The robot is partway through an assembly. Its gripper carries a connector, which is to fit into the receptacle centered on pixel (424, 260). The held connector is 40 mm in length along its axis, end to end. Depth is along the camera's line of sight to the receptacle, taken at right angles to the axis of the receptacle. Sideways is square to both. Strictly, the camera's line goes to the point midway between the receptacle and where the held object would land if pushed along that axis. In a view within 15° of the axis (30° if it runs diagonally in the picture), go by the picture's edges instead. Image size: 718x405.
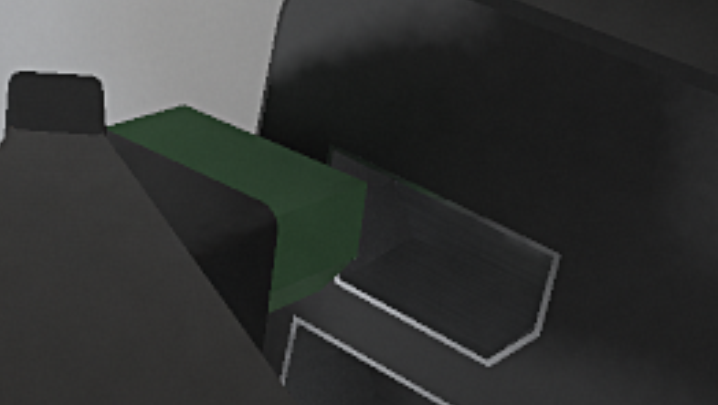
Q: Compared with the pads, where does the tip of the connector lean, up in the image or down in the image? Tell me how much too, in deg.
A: down, 2°
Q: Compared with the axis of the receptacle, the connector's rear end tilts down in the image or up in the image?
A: up
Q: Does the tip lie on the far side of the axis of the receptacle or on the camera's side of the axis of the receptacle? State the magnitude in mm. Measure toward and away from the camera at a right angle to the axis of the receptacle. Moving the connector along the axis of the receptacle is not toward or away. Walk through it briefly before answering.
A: Tip at (265, 199), receptacle at (424, 260)
Gap along the axis ≈ 3.4 mm
Pushed straight in, it lands at (285, 189)
Its miss has a component of 84.6 px away from the camera
Scale that way ≈ 8.48 px/mm
Offset = 84.6 / 8.48 = 10.0 mm
Answer: far side, 10.0 mm
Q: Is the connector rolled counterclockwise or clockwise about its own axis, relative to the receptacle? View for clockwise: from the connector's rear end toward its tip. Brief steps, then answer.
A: Across its tip, its midline runs from (258, 257) to (272, 140)
Matched to the receptacle, that would run from (253, 254) to (277, 143)
So it's rolled about 5° counterclockwise
Answer: counterclockwise
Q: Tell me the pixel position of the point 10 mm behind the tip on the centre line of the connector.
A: (197, 223)
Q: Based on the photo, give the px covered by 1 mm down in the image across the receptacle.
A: 11.6
